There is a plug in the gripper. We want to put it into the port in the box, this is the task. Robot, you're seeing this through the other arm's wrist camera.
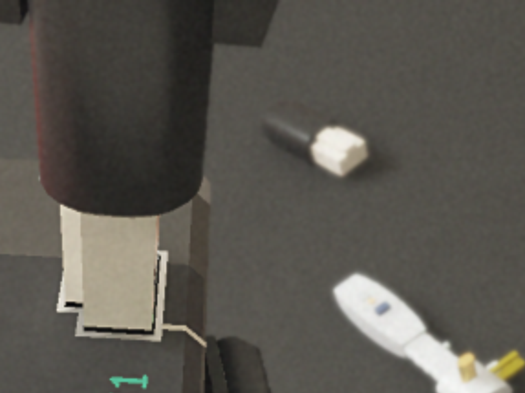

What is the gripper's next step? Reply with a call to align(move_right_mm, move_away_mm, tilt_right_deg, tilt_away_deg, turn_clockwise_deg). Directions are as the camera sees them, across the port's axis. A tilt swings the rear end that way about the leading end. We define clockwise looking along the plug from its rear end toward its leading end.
align(0.1, 0.0, 0, 0, 0)
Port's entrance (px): (123, 292)
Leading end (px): (122, 289)
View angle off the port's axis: 48°
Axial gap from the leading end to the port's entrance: 0.4 mm
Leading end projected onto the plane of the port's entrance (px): (122, 292)
